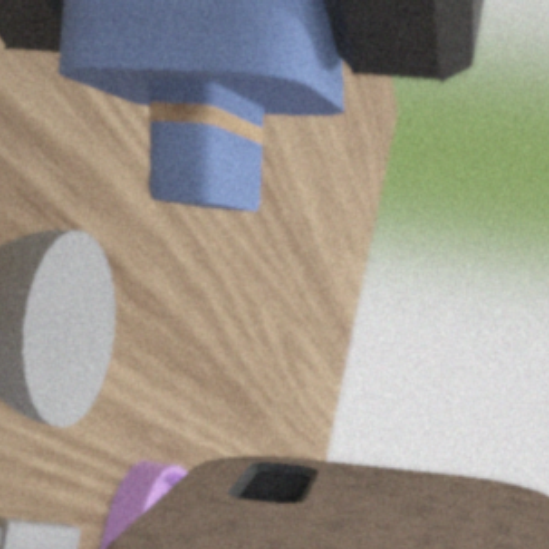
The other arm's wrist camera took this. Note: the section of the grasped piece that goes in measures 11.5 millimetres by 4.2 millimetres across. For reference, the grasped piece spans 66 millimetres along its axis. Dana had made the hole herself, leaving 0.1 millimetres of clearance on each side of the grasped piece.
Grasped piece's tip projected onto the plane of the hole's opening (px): (194, 488)
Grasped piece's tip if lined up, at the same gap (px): (295, 216)
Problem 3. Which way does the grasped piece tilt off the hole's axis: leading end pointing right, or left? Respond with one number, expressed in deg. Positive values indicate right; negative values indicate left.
1
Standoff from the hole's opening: 19.1 mm
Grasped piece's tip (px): (207, 206)
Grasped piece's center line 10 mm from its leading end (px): (212, 36)
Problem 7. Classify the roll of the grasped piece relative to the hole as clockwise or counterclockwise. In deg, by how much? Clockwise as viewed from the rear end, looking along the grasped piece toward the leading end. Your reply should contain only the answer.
Clockwise, 8 degrees
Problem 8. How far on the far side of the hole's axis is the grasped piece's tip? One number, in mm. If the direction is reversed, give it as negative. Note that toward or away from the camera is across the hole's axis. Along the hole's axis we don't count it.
-3.9
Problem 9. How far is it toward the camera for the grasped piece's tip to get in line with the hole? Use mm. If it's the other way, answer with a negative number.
-3.9
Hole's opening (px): (276, 481)
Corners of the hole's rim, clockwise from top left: (259, 462), (313, 468), (295, 503), (232, 496)
